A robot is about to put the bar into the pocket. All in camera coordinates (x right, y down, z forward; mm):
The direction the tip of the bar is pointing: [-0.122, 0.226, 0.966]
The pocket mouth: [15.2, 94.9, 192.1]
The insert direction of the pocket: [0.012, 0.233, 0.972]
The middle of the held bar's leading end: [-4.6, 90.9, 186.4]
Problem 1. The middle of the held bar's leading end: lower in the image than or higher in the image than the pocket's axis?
Higher
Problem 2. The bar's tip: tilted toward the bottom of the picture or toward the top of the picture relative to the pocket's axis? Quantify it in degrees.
0°
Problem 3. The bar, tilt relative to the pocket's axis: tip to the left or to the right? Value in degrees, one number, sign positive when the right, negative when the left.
-8
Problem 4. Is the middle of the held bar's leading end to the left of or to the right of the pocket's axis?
Left
